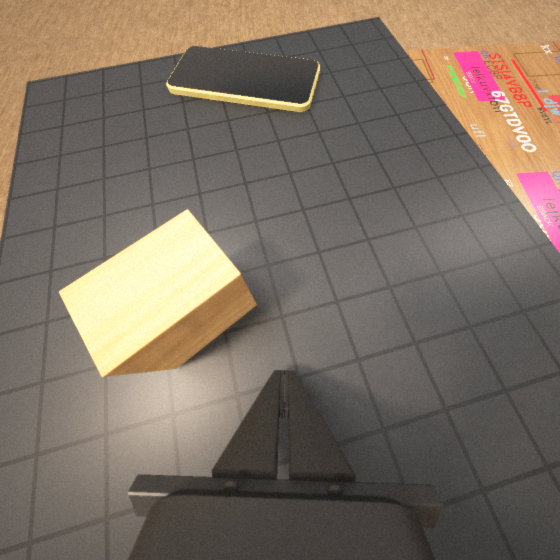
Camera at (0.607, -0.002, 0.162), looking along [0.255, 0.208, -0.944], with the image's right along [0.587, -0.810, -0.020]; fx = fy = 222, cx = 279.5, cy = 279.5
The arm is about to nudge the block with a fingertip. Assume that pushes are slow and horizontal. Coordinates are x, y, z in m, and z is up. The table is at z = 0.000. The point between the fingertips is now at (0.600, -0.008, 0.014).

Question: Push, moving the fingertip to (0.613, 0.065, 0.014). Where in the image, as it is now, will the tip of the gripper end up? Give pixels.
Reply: (211, 290)

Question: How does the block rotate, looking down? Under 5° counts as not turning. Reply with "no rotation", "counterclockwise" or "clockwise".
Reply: counterclockwise

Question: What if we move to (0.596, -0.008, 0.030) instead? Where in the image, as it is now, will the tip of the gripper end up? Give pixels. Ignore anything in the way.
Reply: (281, 380)
